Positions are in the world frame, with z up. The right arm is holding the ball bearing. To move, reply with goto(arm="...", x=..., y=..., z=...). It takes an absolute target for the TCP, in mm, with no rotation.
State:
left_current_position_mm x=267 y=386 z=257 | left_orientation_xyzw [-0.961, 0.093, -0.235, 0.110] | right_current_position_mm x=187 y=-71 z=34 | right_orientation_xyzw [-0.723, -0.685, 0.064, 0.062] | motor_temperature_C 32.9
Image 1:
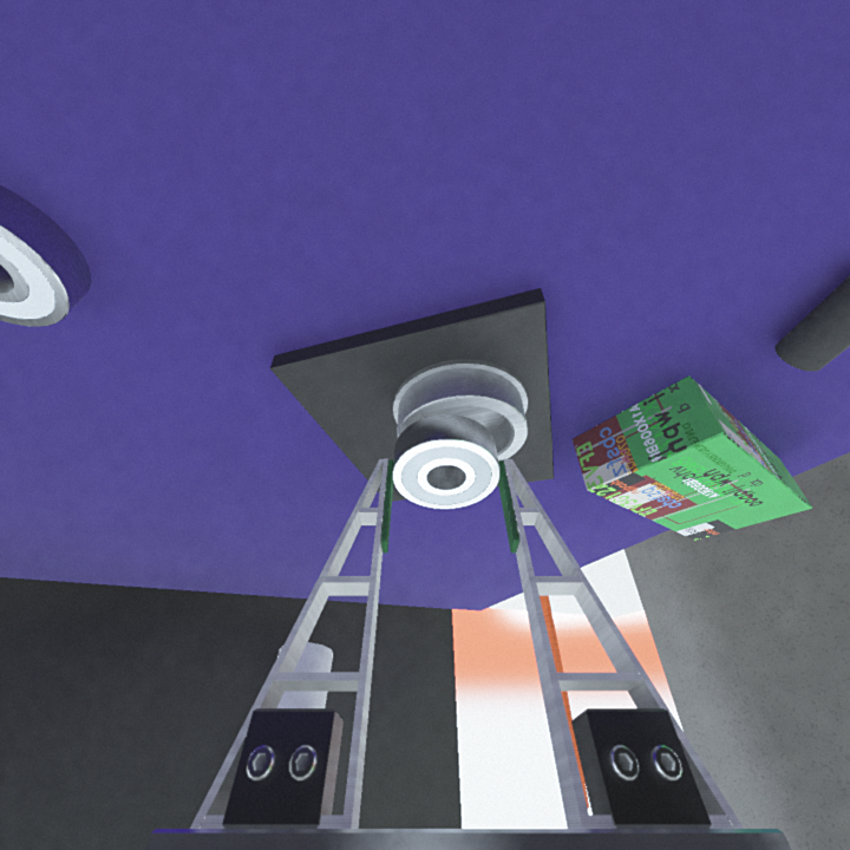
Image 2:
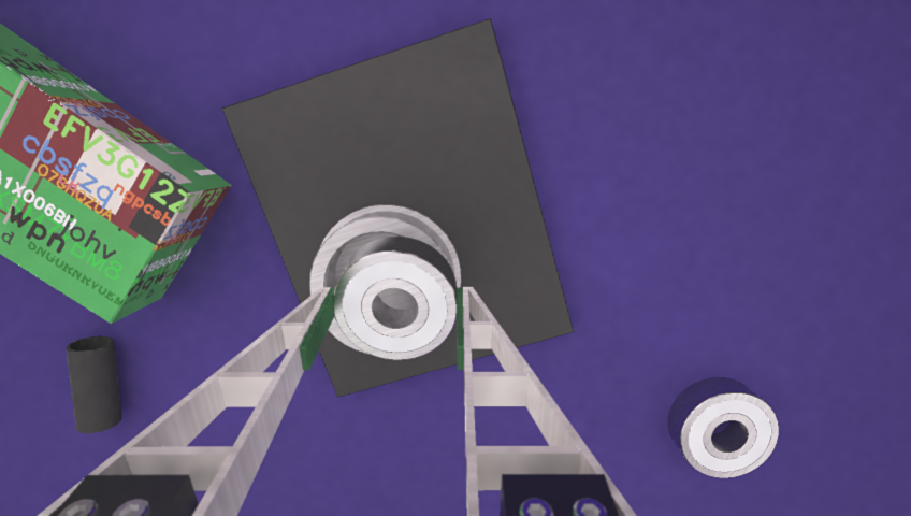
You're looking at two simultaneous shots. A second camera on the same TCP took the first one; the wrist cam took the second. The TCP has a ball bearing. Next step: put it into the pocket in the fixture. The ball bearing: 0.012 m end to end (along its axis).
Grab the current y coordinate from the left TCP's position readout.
386 mm
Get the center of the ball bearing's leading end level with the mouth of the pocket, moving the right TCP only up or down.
goto(arm="right", x=187, y=-71, z=29)
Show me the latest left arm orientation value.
[-0.961, 0.093, -0.235, 0.110]
